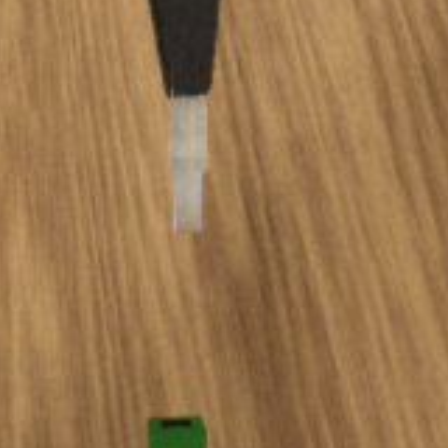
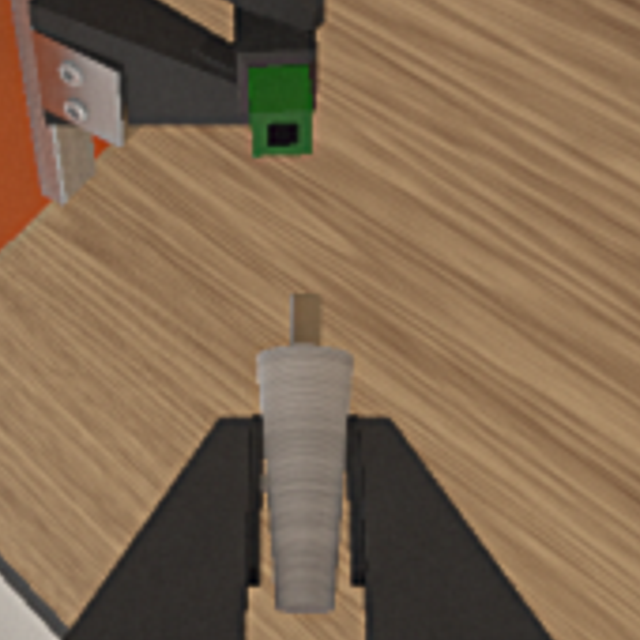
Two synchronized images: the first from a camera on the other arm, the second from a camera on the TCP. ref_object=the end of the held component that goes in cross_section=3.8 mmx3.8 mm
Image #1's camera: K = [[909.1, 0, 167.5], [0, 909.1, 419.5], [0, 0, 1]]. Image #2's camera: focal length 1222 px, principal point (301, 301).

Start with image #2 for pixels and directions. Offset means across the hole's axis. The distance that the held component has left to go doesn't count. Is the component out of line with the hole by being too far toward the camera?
No
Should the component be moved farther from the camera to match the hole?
No
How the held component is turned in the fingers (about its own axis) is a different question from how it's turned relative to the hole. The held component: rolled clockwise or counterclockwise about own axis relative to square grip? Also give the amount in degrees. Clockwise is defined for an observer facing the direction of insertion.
Unclear from this view: probably between 25° clockwise and 6° counterclockwise. A closer look or another angle would help.
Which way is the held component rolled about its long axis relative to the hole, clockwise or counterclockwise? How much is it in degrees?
Hard to tell from this view: probably between 23° clockwise and 9° counterclockwise. A closer look or another angle would help.
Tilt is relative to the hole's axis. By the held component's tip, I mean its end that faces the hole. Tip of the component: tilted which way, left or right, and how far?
5° to the right
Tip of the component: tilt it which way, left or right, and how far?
5° to the left
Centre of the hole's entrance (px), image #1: (175, 423)
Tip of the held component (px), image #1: (187, 230)
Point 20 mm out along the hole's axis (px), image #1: (170, 283)
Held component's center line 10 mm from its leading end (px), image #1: (187, 155)
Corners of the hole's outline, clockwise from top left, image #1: (160, 420), (189, 419), (192, 426), (161, 428)
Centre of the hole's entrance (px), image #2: (282, 134)
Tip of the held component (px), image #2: (305, 303)
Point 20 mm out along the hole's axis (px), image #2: (293, 246)
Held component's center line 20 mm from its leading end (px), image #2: (305, 445)
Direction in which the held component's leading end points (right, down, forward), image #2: [0.00, -0.80, 0.60]
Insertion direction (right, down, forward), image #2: [-0.08, -0.78, 0.62]
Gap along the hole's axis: 27.0 mm
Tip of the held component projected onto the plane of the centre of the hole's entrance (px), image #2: (289, 148)
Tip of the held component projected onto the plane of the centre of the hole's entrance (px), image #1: (193, 421)
